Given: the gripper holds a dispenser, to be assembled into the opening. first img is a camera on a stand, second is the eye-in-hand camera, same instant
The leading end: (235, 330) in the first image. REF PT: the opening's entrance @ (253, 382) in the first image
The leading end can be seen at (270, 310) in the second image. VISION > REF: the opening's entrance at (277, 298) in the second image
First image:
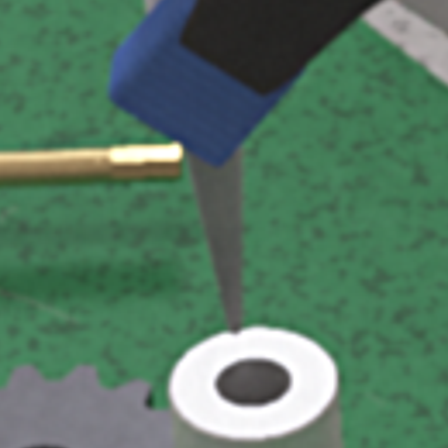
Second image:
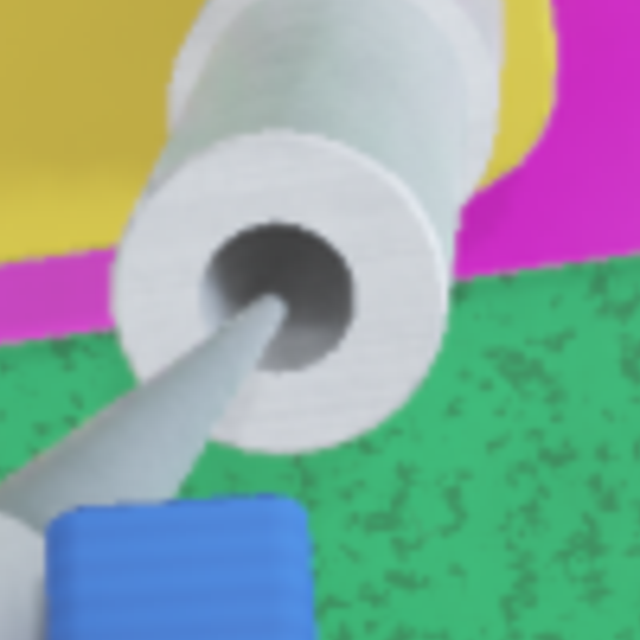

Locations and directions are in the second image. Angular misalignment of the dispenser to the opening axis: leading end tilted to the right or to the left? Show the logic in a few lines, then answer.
Leading end at (270, 310)
30 mm back along its center line: (99, 492)
If it were straight, that would be at (215, 498)
The difference has a component of 113.2 px to the left
At about 20.85 px/mm, that's 113.2 / 20.85 = 5.4 mm
Its tail end leans asin(5.4 / 30) = 10° that way, so its leading end points to the right
=> Right
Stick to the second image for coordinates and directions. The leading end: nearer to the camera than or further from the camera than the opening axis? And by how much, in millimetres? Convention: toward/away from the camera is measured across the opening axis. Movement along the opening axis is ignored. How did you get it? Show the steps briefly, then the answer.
The second image: leading end at (270, 310), opening at (277, 298)
The first image: leading end at (235, 330), opening at (253, 382)
Let g be the gap along the axis, d the offset away from the second image's camera, and s the offset to the right in the second image
s ≈ -0.2 mm
In the second image it looks 0.8 mm out along the axis: 0.31 g + 0.95 d = 0.8
In the first image it looks 6.3 mm out along the axis: 0.76 g - 0.28 d + 0.59 s = 6.3
Solving: g = 7.8 mm, d = -1.7 mm
=> Nearer, 1.7 mm
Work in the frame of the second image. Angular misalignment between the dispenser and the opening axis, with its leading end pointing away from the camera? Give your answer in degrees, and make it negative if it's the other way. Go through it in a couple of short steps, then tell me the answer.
Leading end at (270, 310)
30 mm back along its center line: (99, 492)
If it were straight, that would be at (215, 498)
The difference has a component of 30.5 px further from the camera
At about 19.3 px/mm, that's 30.5 / 19.3 = 1.6 mm
Its tail end leans asin(1.6 / 30) = 3° that way, so its leading end points nearer to the camera
=> -3
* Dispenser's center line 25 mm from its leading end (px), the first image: (219, 193)
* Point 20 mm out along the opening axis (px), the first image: (244, 252)
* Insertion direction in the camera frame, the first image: [0.02, 0.79, 0.61]
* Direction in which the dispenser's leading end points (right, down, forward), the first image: [0.04, 0.66, 0.75]
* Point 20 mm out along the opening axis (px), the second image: (245, 408)
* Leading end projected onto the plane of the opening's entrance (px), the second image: (281, 270)
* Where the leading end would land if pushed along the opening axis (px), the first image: (239, 380)
